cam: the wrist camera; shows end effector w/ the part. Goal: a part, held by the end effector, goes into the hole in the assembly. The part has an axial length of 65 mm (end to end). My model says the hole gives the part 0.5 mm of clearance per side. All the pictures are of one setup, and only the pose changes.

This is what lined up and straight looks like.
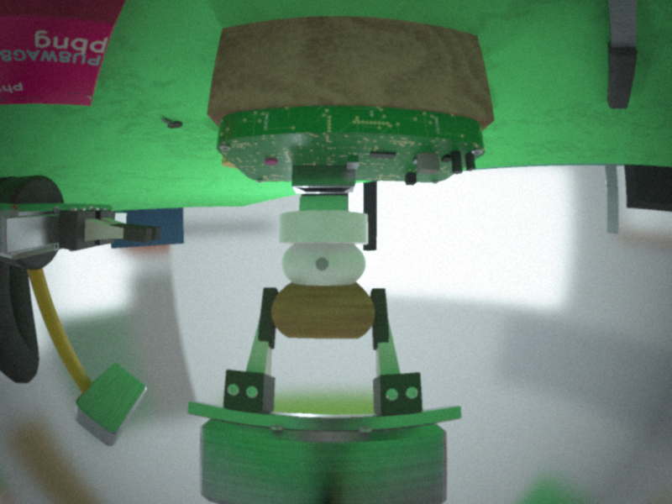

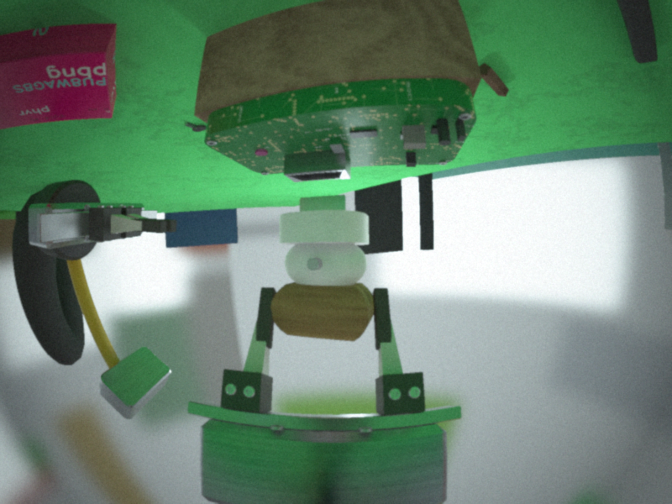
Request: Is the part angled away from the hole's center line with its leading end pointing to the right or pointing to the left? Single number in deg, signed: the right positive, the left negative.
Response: 0.0
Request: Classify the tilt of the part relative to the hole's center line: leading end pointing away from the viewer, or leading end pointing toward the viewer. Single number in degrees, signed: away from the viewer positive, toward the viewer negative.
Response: 0.0
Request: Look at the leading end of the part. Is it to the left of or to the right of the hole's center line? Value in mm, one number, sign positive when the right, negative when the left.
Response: 3.3

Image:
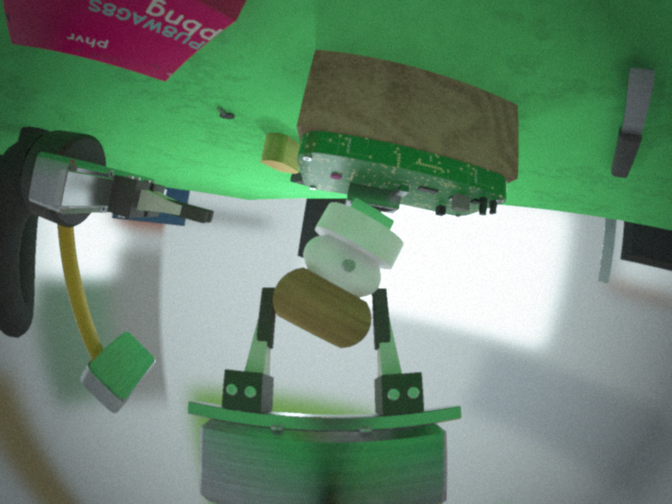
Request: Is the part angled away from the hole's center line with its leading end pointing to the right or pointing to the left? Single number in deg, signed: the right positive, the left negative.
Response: 19.0
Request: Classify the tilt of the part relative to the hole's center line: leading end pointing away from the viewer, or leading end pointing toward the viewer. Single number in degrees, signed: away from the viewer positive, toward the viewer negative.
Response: 6.4
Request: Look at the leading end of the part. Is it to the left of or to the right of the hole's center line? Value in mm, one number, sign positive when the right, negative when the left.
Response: 1.3

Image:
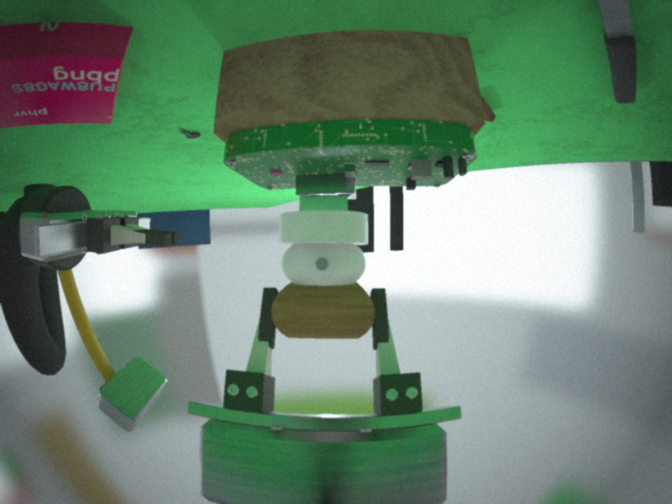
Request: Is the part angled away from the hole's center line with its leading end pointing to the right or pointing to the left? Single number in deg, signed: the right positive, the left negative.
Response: 0.0
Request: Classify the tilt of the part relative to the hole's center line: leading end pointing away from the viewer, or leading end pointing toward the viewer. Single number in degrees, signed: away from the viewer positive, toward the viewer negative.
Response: 0.0
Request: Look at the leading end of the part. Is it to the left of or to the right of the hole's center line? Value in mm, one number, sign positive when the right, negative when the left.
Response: -1.4

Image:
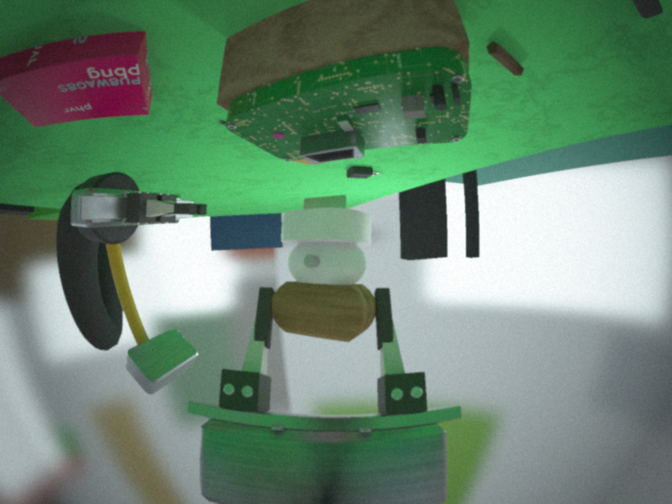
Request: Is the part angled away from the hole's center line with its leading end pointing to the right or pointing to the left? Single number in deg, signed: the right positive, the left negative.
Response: 1.1
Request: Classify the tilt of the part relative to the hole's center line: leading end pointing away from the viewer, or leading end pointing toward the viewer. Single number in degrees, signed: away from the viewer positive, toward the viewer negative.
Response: 1.7
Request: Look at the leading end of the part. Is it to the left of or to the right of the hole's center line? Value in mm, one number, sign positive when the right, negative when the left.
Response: -1.7

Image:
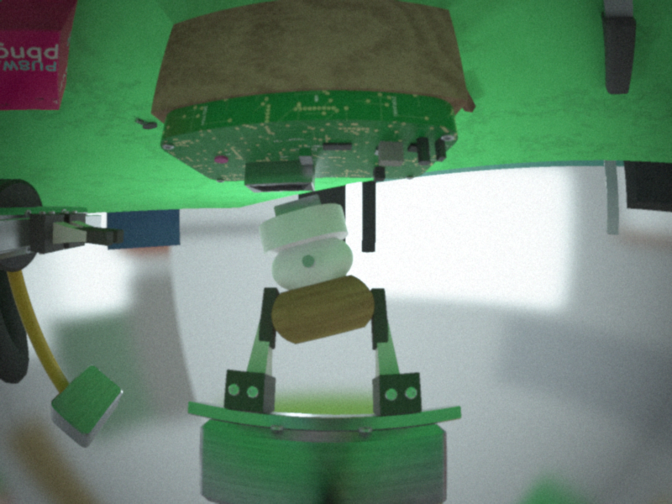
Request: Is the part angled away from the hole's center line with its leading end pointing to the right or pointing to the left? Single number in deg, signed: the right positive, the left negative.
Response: -13.8
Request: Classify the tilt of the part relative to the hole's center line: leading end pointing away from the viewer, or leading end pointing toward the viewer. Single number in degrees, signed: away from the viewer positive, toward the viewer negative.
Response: 7.2
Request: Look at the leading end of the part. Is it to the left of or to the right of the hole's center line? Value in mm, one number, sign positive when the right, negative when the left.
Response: 7.8
